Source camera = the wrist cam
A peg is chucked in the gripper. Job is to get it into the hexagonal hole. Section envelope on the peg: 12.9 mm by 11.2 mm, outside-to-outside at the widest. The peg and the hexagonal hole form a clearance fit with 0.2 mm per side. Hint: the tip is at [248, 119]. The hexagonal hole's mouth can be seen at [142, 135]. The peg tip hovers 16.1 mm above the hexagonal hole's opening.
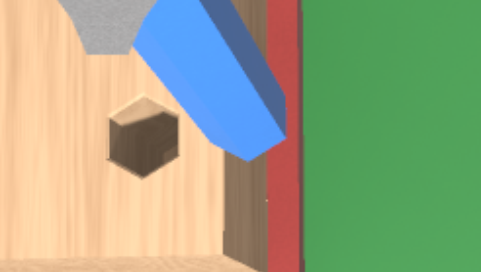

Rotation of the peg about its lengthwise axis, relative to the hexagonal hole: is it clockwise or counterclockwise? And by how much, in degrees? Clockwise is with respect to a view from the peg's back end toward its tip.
Counterclockwise, 1°
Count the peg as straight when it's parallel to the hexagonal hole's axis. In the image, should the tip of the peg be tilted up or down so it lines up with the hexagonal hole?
up
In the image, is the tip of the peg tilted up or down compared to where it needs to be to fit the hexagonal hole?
down
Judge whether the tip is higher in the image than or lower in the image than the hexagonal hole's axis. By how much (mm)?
Lower, 2 mm
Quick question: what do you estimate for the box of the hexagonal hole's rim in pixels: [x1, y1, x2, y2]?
[108, 97, 177, 174]
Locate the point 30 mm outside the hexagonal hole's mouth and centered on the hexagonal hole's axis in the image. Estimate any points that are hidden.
[83, 95]
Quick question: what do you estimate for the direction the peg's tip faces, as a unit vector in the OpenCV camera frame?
[0.30, 0.25, 0.92]
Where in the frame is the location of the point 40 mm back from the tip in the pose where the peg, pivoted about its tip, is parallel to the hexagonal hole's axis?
[177, 52]
